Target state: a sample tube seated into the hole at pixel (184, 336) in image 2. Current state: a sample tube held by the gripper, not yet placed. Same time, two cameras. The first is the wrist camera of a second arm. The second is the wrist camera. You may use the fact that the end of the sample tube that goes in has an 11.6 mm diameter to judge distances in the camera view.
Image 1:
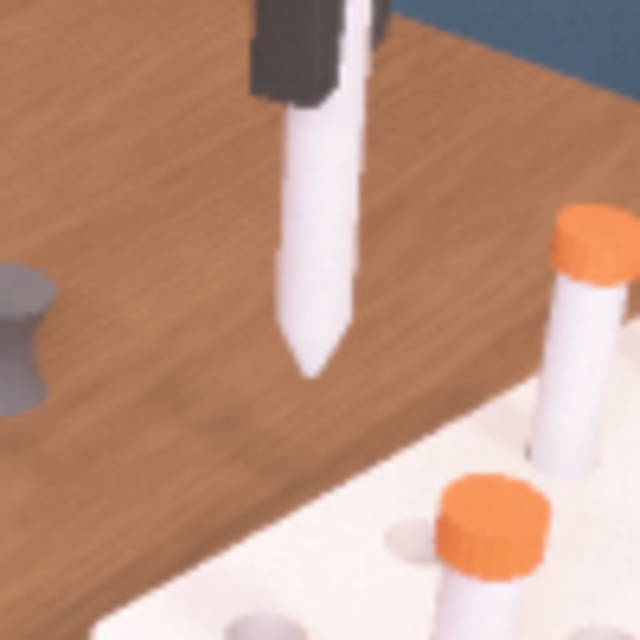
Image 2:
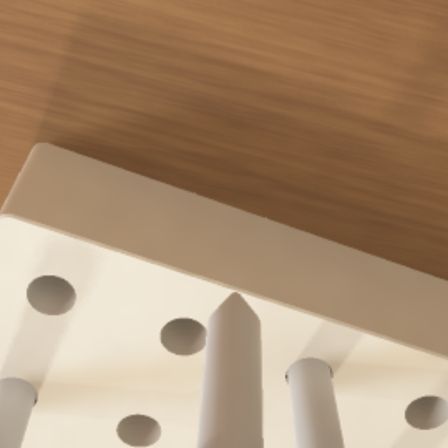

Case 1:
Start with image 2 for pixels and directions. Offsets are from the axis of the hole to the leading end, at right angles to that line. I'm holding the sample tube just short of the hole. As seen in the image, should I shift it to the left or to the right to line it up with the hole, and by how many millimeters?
To the left, 12 mm
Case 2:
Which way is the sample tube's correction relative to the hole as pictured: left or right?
Left
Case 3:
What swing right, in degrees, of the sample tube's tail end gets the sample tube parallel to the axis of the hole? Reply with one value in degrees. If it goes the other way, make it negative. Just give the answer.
2
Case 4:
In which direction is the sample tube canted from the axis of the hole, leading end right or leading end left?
Right
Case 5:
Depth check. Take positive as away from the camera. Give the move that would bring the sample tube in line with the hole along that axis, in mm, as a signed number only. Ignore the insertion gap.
+26
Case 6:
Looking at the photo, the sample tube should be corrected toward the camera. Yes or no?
No
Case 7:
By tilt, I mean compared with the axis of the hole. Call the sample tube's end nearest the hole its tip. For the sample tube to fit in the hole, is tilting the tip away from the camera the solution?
No
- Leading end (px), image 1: (310,371)
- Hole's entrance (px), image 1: (423,542)
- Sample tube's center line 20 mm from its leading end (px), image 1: (316,264)
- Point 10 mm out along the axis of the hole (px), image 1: (431,491)
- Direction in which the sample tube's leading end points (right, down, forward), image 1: [-0.05, 0.85, 0.53]
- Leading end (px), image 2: (235,297)
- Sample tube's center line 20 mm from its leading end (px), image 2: (233,357)
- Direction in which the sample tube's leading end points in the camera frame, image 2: [0.04, -0.40, 0.92]
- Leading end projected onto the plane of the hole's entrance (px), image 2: (234,254)
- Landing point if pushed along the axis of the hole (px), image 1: (301,457)
